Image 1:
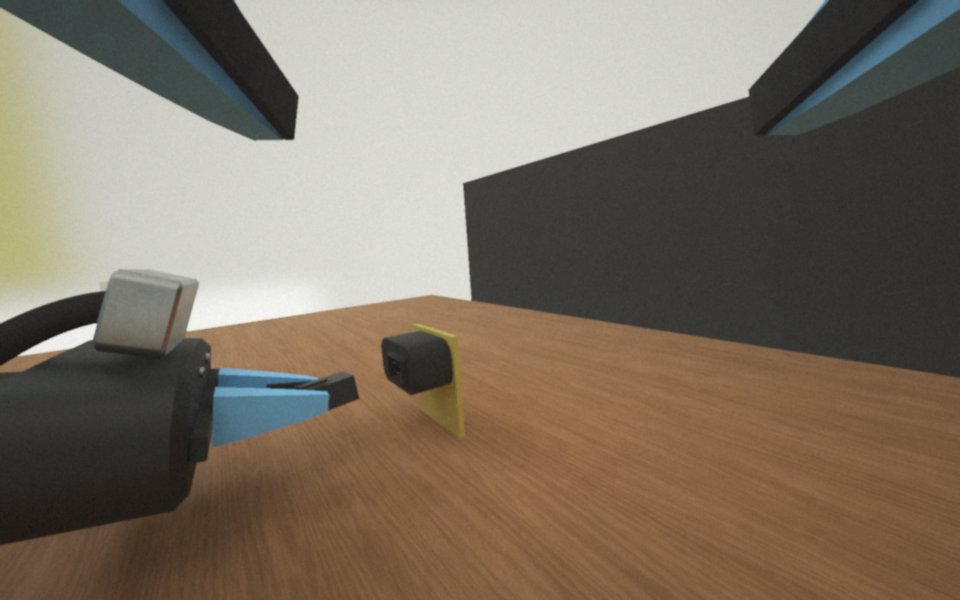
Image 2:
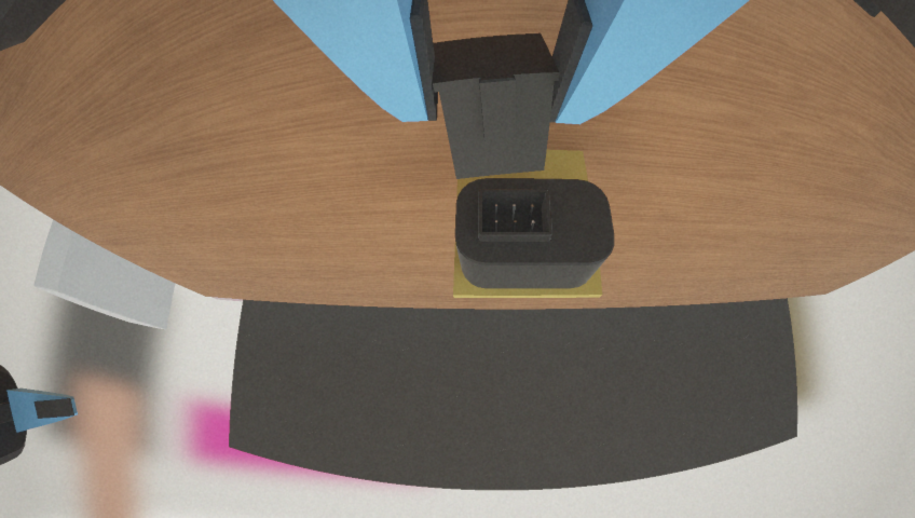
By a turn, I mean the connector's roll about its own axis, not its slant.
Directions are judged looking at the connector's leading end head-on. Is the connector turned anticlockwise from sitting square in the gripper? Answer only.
no
